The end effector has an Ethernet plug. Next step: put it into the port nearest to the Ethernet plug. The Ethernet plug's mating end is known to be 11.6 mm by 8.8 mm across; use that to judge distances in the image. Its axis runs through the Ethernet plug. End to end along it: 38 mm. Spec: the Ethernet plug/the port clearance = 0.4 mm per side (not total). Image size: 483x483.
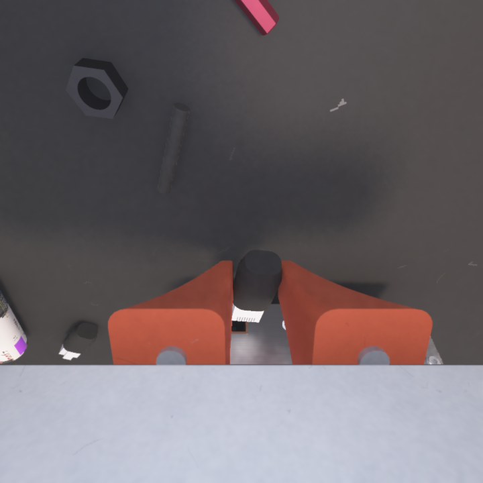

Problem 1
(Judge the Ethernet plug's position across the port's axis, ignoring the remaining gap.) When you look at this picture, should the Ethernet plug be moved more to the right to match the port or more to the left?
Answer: left
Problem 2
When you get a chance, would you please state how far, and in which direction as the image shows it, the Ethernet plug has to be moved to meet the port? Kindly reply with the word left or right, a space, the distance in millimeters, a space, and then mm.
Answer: left 5.1 mm
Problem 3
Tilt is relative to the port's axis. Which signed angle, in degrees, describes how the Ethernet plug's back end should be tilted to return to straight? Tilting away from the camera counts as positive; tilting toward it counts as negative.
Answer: +3°
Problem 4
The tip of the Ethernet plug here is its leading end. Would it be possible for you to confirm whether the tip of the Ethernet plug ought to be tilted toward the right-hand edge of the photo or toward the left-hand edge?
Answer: It ought to be tilted toward the right-hand edge.
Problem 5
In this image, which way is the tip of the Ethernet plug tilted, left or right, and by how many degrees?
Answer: Left, 5 degrees
